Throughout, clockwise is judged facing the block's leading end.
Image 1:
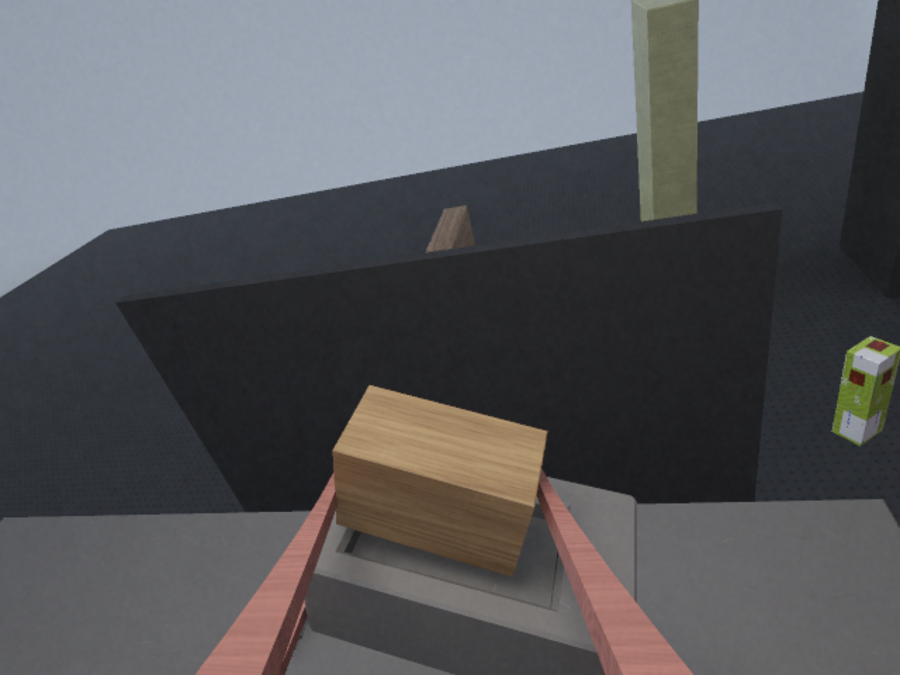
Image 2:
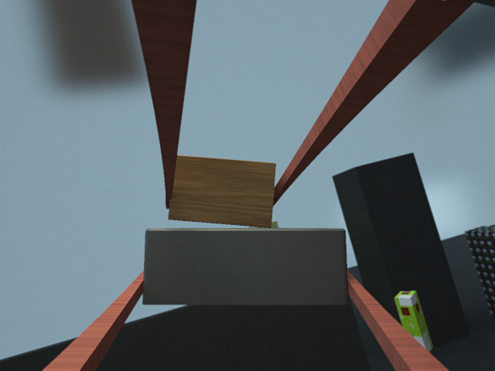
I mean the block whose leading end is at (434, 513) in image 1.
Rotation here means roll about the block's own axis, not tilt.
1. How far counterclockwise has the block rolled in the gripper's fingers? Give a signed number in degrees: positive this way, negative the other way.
+16
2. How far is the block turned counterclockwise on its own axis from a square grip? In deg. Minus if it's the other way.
+16
